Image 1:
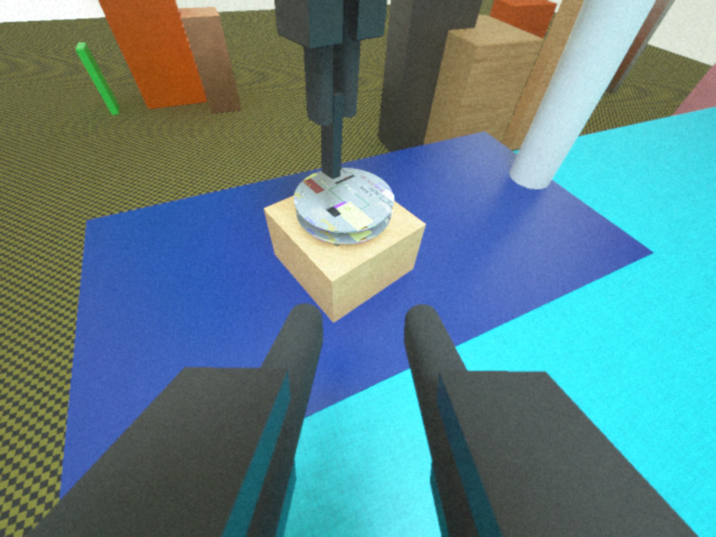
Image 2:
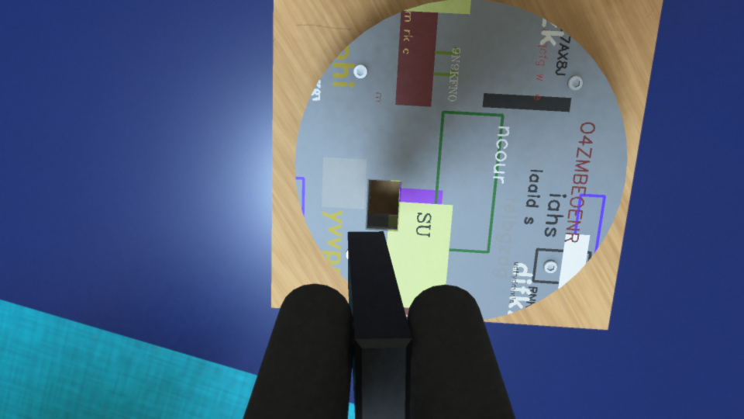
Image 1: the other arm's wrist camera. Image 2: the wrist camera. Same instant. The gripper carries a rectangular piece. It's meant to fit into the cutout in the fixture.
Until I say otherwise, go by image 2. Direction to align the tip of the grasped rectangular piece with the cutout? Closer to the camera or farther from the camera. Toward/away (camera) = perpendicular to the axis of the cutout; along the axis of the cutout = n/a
closer
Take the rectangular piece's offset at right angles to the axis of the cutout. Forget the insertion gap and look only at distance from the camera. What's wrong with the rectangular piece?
Too far from the camera.
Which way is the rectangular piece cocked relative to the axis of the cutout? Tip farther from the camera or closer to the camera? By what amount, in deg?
4° farther
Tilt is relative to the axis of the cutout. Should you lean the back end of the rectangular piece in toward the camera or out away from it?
away
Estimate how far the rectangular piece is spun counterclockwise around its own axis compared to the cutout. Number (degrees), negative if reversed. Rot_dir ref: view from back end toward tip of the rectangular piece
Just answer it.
+3
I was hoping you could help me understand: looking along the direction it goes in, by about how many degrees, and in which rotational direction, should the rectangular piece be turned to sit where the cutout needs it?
3° clockwise
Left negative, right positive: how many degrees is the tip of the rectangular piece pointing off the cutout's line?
-5°
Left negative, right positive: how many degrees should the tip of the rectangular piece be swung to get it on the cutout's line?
5°
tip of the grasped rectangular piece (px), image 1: (330, 175)
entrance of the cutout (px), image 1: (333, 211)
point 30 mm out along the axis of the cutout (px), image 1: (333, 184)
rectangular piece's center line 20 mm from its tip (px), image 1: (331, 151)
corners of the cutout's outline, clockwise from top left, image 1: (324, 208), (332, 205), (342, 213), (334, 217)
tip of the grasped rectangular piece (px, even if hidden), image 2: (365, 259)
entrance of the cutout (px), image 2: (383, 205)
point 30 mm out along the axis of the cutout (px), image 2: (380, 237)
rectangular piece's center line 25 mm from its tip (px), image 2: (370, 295)
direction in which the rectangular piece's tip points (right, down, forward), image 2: [-0.05, -0.23, 0.97]
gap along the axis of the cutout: 42 mm
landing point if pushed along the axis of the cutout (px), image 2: (372, 210)
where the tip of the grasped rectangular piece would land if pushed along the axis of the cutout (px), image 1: (332, 213)
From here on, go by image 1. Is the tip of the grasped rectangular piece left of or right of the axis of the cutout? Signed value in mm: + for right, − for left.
-2
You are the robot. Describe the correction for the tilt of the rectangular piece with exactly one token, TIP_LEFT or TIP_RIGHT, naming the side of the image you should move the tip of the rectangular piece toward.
TIP_RIGHT
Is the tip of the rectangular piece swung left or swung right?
It's swung left.
